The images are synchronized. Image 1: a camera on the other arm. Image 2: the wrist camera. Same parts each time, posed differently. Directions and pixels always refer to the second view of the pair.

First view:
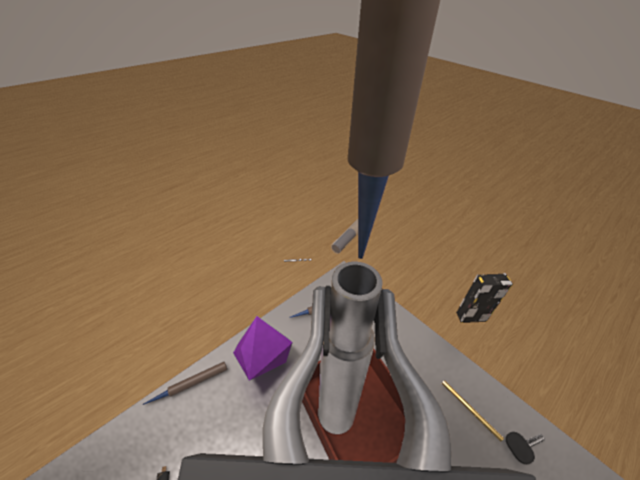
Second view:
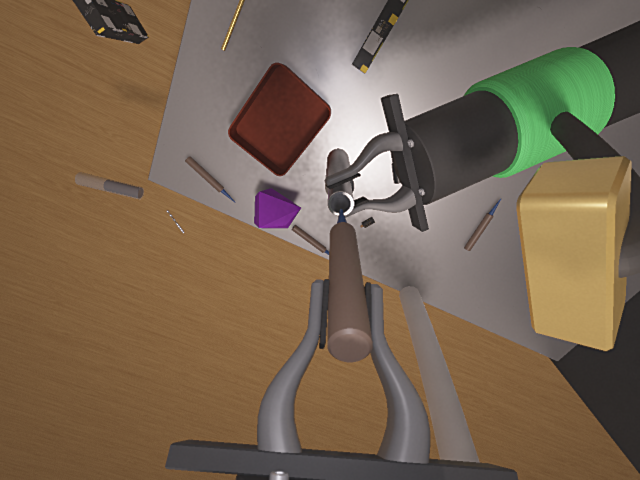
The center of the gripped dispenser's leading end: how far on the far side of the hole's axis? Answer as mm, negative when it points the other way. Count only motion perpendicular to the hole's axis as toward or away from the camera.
0.0

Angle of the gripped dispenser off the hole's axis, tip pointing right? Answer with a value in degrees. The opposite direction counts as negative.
0
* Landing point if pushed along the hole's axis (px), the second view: [340, 204]
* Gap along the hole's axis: 10.6 mm

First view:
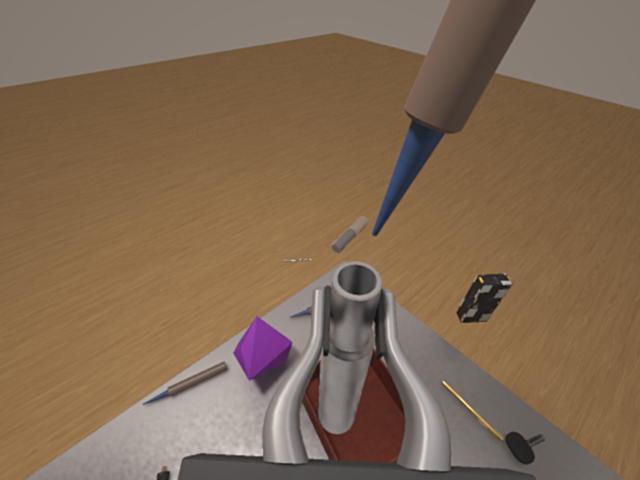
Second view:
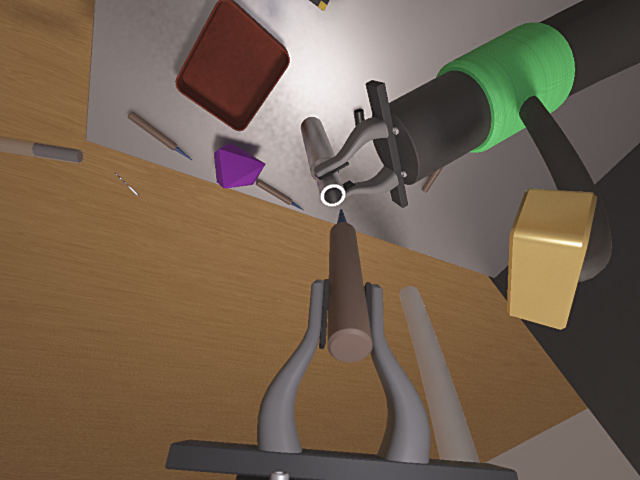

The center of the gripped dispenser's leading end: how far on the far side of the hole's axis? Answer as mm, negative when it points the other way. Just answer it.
-2.6

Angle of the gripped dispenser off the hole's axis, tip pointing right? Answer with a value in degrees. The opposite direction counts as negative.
+5
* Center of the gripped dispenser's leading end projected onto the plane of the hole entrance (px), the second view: [335, 191]
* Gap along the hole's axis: 22.1 mm

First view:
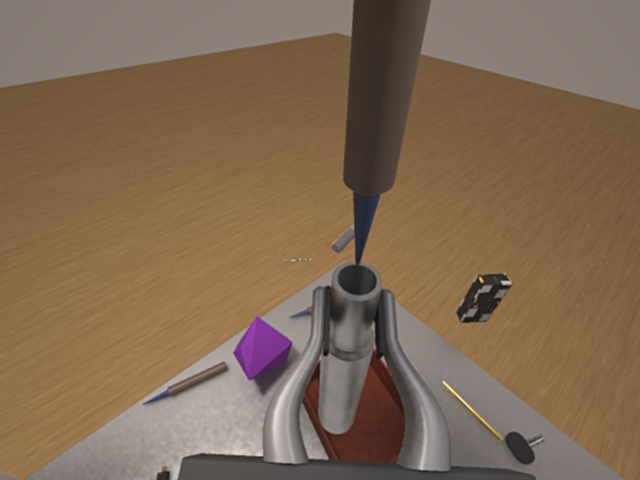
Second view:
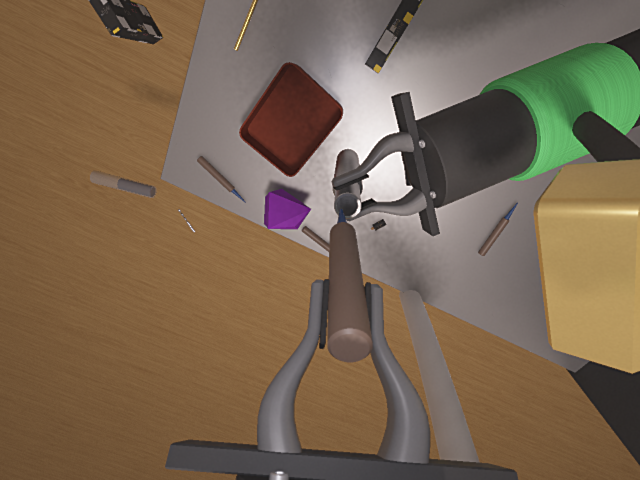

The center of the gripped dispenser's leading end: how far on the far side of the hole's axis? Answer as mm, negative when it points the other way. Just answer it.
+1.3

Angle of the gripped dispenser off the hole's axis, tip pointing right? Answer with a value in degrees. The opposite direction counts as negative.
-2
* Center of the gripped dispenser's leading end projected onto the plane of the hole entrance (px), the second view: [341, 207]
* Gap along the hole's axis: 3.8 mm
